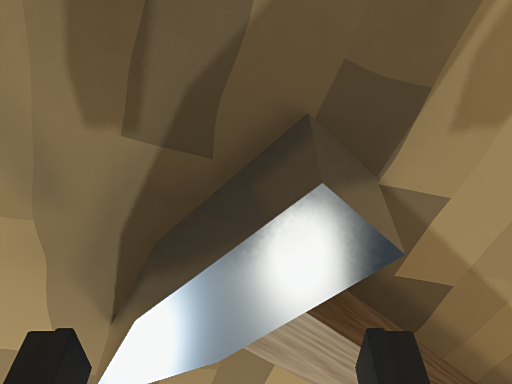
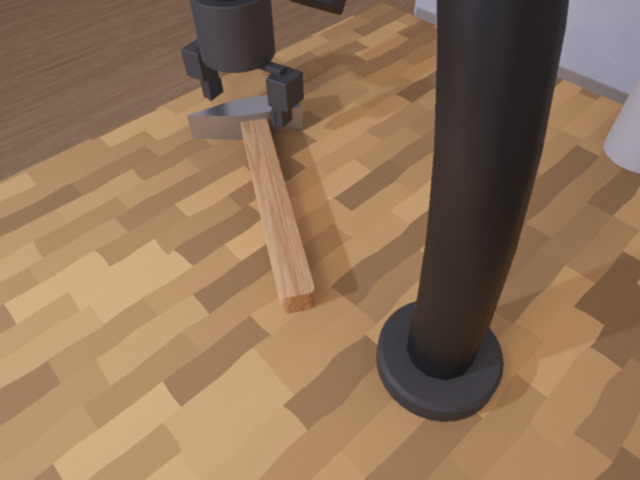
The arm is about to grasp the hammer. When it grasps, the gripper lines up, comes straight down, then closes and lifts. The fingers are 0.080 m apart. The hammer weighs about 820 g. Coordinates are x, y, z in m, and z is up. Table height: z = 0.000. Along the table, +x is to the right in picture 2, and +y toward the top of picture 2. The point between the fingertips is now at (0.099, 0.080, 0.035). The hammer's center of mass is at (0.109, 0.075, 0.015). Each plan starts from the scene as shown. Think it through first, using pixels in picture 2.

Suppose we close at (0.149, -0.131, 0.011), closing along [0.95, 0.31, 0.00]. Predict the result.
Open fingertips: (238, 294) and (331, 269)
Their height above the table: 0.011 m
Way in: clear.
The fingers overlap it by 0.012 m from their tips.
Width at the pads: 0.029 m
Once gripped, the pads press on it about 5° from head-on.
Weight: about 820 g
Center of mass: (257, 125), 0.210 m horizontally from the middle of where it's gripped
That's more twist than the pads can resist.
Answer: It swings in the fingers, since they grip too far from its center of mass.

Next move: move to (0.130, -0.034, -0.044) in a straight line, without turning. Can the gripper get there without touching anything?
Path of the gripper's tip: (246, 107) to (276, 236)
Height above the table: 0.035 m to -0.044 m
After 0.007 m, a finger hits the hammer at (212, 107).
Answer: No.
